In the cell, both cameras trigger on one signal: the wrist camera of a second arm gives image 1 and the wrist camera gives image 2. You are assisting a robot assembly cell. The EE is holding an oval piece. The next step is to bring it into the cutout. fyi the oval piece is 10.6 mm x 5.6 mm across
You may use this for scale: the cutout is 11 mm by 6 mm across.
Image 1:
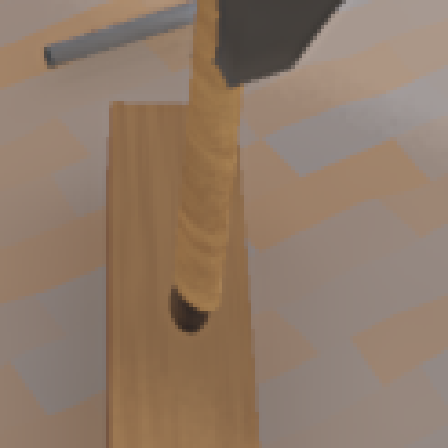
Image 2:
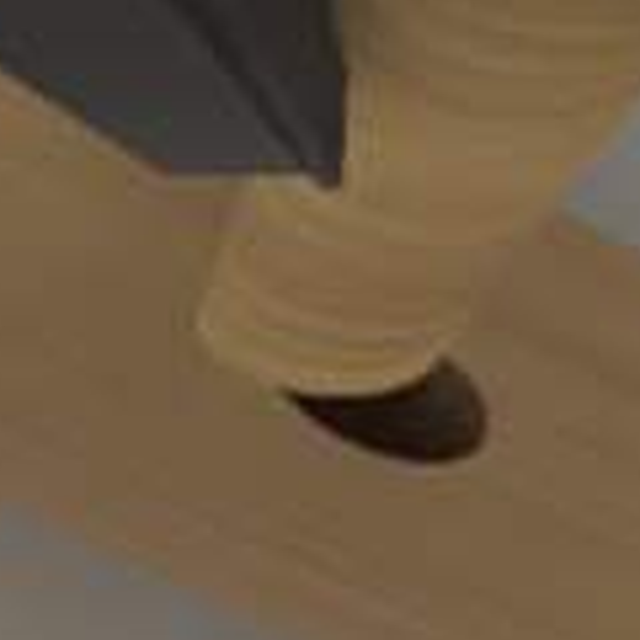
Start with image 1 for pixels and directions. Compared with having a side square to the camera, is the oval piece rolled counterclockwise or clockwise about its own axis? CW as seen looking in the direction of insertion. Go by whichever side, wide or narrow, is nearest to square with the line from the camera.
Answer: Counterclockwise
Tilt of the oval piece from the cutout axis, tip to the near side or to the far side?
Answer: Near side
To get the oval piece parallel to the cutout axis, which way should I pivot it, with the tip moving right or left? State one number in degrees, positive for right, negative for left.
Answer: -1
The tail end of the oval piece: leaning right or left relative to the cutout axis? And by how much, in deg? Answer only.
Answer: 1° left
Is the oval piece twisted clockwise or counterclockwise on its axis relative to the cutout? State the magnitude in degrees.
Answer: 23° counterclockwise
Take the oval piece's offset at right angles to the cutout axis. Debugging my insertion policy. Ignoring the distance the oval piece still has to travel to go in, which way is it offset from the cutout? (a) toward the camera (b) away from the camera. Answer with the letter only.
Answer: a
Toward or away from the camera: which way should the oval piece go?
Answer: Away from the camera
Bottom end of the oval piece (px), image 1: [196, 289]
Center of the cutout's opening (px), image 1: [189, 305]
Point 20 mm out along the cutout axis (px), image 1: [199, 215]
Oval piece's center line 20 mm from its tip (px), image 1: [206, 184]
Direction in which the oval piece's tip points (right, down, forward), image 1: [-0.04, 0.72, 0.69]
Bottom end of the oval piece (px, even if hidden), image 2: [320, 333]
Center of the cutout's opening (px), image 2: [378, 387]
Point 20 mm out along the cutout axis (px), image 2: [388, 268]
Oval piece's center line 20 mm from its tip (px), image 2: [381, 227]
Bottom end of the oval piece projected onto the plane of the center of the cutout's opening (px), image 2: [320, 371]
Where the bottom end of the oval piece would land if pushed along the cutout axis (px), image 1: [193, 319]
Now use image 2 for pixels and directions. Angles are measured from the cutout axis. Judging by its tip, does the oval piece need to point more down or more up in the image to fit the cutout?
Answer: down
